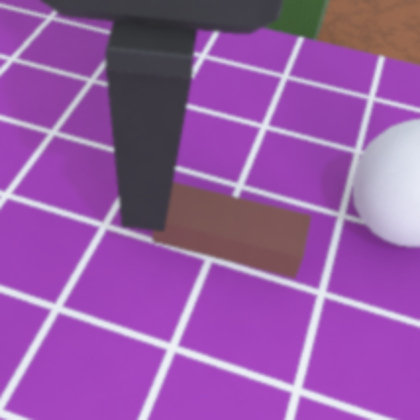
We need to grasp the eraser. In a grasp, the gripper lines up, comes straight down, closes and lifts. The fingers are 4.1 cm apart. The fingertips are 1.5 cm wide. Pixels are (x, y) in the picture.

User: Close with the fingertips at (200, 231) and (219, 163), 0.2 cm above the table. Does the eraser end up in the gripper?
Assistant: No.
